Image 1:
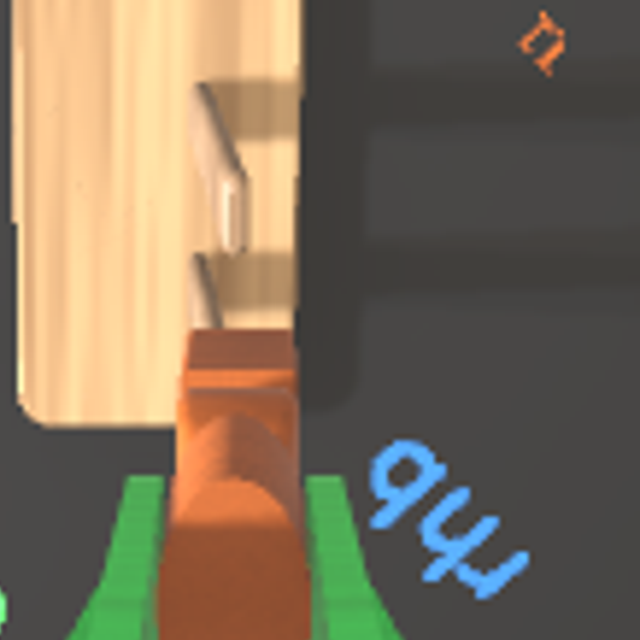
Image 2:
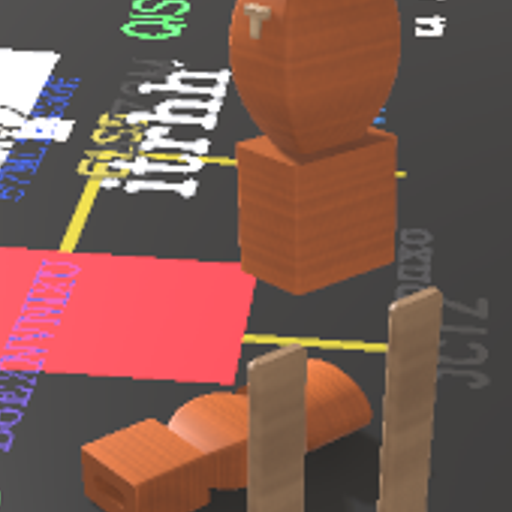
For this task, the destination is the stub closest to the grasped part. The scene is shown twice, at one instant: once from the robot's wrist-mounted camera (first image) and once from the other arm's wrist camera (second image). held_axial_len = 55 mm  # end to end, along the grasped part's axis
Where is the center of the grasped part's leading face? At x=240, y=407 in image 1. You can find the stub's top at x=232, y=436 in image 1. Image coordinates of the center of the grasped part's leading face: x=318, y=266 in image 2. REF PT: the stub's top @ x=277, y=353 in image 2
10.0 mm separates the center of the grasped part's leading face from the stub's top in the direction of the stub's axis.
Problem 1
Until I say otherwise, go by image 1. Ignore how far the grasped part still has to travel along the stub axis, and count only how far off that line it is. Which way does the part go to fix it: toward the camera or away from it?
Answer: Away from the camera, 6.6 mm.

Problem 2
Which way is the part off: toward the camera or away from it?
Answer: Toward the camera, 6.6 mm.

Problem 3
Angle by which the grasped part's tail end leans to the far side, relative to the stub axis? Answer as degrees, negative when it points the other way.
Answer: -3

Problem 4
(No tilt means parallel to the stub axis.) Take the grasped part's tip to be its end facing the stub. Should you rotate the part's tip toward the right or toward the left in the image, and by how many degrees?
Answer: Toward the left, 5°

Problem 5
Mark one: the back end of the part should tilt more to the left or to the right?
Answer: right

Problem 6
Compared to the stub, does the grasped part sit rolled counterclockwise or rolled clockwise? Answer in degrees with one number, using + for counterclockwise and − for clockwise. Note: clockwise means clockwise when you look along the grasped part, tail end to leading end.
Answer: 1

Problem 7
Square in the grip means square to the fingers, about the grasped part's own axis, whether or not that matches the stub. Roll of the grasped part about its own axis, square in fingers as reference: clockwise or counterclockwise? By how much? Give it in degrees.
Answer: 0°

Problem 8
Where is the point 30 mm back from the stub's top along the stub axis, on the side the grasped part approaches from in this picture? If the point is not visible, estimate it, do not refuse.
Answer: x=257, y=542

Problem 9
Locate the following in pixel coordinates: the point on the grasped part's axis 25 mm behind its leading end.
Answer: x=237, y=485

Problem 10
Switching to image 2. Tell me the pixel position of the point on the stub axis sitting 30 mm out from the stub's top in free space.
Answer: x=280, y=125

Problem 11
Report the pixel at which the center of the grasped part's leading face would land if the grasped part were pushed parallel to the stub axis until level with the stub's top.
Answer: x=316, y=336

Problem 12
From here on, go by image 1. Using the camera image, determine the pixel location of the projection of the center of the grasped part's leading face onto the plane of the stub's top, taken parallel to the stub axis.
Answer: x=232, y=378
